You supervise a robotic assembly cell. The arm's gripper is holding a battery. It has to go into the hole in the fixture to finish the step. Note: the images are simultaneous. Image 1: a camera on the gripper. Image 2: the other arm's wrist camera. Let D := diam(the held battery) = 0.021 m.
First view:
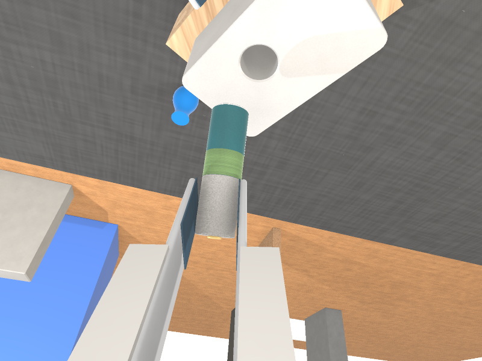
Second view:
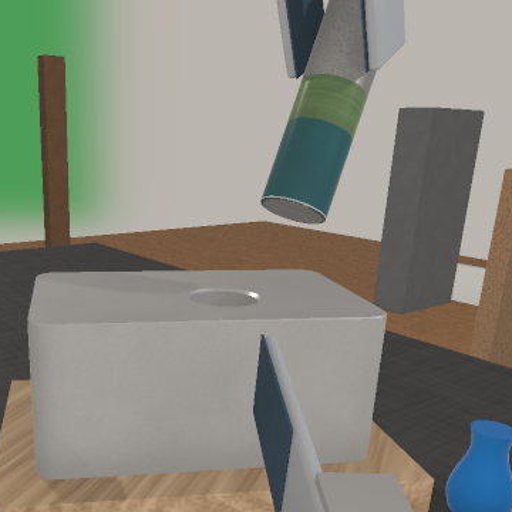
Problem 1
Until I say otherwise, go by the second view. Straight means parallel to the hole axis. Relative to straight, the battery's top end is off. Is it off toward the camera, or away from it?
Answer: away
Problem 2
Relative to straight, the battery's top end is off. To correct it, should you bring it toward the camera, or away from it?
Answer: toward
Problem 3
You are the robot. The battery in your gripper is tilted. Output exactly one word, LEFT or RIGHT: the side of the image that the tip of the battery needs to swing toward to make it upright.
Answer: RIGHT
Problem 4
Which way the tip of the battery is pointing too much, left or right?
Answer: It points too much to the left.
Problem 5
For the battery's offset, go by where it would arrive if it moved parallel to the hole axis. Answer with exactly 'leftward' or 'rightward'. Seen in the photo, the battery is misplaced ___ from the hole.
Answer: rightward
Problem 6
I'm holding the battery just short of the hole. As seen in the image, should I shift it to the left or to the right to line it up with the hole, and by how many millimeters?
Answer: To the left, 20 mm
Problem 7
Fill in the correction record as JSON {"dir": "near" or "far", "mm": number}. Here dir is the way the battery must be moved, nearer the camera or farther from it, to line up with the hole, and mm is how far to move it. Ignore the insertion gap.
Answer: {"dir": "near", "mm": 5}
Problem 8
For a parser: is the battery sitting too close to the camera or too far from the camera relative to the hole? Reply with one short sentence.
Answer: It is too far from the camera.
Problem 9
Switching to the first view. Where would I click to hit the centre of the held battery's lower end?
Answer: [230, 111]
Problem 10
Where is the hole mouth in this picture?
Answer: [258, 64]
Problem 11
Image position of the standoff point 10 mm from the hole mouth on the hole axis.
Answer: [258, 73]
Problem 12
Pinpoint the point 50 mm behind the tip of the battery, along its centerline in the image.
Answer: [219, 198]
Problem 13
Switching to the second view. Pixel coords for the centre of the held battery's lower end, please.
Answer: [292, 212]
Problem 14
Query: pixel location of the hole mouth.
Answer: [223, 296]
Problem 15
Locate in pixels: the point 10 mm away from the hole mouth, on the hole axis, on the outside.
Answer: [225, 266]
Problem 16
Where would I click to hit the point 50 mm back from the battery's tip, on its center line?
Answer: [343, 60]
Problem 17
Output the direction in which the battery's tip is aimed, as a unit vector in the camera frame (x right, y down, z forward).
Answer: [-0.32, 0.95, -0.01]
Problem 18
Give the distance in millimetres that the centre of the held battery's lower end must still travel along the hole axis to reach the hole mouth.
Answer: 27 mm
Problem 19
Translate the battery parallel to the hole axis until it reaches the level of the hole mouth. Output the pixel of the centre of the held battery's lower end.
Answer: [285, 296]
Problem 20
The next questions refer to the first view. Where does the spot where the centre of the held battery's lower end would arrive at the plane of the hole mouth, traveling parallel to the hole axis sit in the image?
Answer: [234, 84]
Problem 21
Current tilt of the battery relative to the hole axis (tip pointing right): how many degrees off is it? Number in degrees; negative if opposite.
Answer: 1
